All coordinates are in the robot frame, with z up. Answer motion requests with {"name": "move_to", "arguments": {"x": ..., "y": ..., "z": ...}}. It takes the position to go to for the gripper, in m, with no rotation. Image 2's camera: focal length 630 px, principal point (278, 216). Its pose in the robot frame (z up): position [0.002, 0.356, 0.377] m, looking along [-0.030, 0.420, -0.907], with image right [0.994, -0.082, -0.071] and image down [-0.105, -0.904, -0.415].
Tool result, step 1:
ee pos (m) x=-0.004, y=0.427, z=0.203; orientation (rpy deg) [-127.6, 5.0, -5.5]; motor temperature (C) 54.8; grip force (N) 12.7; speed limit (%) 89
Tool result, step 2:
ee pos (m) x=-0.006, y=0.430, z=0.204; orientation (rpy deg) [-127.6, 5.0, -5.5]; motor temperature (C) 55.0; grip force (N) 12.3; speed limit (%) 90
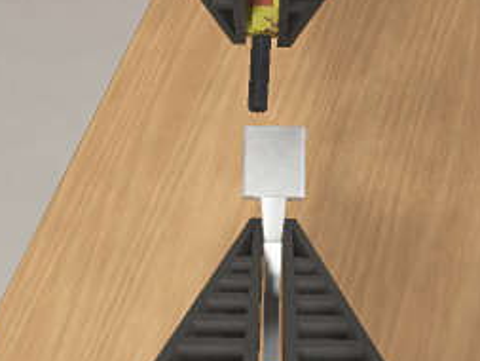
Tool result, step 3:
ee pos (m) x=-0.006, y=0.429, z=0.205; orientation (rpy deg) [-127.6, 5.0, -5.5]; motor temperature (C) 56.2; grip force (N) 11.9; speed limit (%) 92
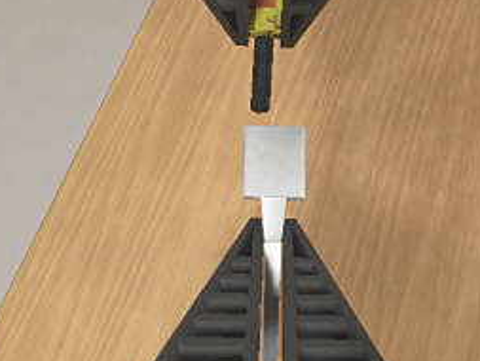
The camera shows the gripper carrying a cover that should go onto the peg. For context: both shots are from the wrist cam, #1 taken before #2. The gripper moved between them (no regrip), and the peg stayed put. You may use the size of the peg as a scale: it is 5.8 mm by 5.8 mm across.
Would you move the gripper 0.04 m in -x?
{"name": "move_to", "arguments": {"x": -0.046, "y": 0.429, "z": 0.205}}
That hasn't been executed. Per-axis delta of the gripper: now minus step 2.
x=0.000, y=-0.001, z=0.001
